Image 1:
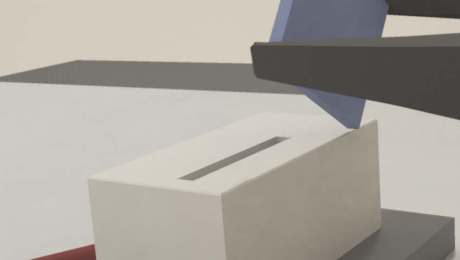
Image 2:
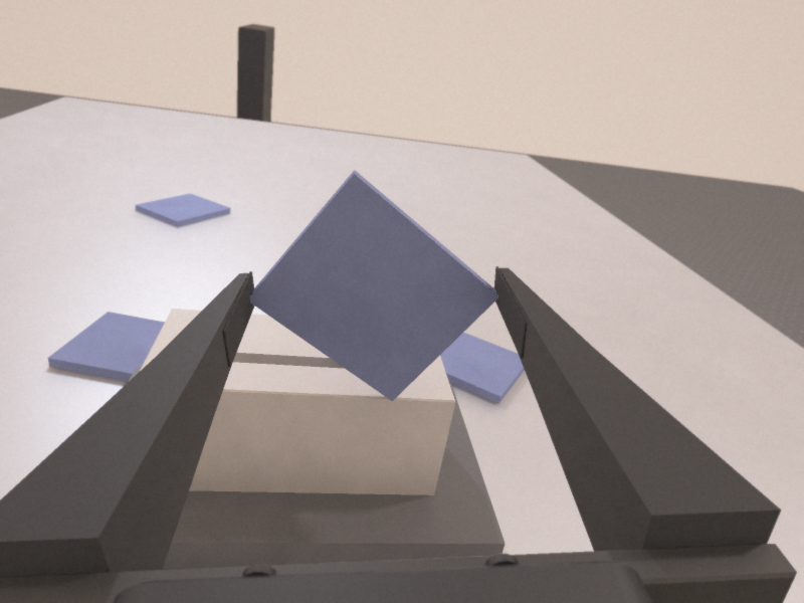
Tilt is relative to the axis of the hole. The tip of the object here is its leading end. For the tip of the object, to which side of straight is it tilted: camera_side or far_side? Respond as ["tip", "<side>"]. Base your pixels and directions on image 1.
["tip", "camera_side"]
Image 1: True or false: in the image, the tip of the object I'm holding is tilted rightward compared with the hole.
False
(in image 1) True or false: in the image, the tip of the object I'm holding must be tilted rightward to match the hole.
True
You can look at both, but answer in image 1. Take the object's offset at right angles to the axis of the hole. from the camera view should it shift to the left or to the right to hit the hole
to the left
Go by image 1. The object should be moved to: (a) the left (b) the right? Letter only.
a
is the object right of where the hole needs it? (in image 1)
yes
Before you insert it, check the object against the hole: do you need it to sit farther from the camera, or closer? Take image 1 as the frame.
Closer
